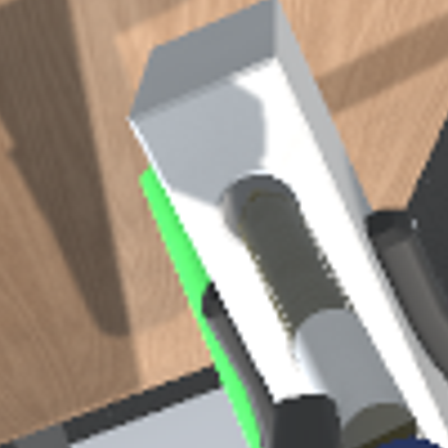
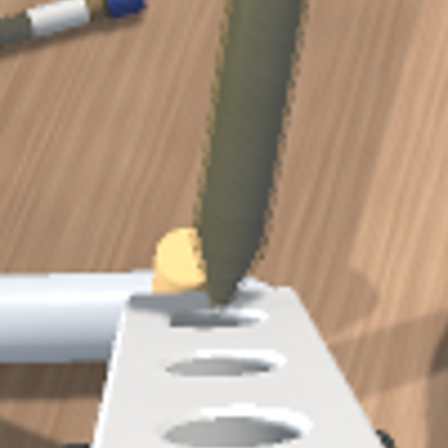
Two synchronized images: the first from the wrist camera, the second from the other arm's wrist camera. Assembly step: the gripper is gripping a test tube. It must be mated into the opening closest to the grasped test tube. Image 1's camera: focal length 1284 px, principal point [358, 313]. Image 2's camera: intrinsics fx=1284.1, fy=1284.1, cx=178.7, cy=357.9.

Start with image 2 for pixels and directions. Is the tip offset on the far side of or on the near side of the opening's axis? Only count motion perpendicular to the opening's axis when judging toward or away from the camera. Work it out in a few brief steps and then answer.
Image 2: tip at [218, 308], opening at [214, 317]
Image 1: tip at [256, 195], opening at [261, 212]
Let g be the gap along the axis, d the offset away from image 2's camera, and s the offset to the right in image 2
s ≈ 0.6 mm
In image 2 it looks 1.1 mm out along the axis: 0.98 g + 0.18 d = 1.1
In image 1 it looks -2.5 mm out along the axis: 0.38 g - 0.84 d - 0.39 s = -2.5
Solving: g = 0.6 mm, d = 3.0 mm
Answer: far side
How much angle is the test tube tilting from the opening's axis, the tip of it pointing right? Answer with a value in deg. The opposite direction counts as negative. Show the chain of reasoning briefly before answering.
Tip at [218, 308]
30 mm back along its center line: [257, 64]
If it were straight, that would be at [208, 57]
The difference has a component of 47.6 px right
At about 8.69 px/mm, that's 47.6 / 8.69 = 5.5 mm
Its tail end leans asin(5.5 / 30) = 11° that way, so its tip points left
Answer: -11
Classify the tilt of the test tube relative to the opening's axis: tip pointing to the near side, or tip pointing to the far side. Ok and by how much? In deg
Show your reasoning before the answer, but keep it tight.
If it were straight, the test tube would be seen about 80° from end-on
It's seen about 69° from end-on
Its tail end leans 80 - 69 = 11° to the near side, so its tip points to the far side
Answer: far side, 11 deg
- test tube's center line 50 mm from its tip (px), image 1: [355, 392]
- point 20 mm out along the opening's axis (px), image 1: [259, 268]
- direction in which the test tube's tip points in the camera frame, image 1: [-0.29, -0.53, 0.79]
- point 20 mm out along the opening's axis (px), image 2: [207, 149]
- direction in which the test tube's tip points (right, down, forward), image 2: [-0.13, 0.91, 0.40]
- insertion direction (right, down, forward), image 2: [0.05, 0.98, 0.21]
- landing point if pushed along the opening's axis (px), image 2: [218, 313]
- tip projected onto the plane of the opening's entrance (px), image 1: [256, 193]
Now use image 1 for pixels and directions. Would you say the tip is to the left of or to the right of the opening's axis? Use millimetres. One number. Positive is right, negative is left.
-0.7
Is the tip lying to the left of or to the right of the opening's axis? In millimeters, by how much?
left, 0.7 mm
